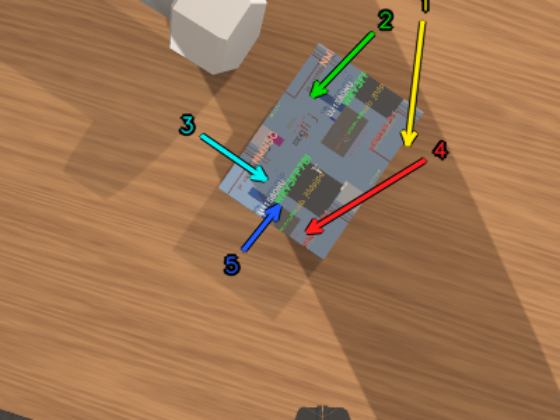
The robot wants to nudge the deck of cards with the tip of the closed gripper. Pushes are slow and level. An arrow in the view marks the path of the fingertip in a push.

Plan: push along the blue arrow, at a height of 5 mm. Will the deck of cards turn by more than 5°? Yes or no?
No
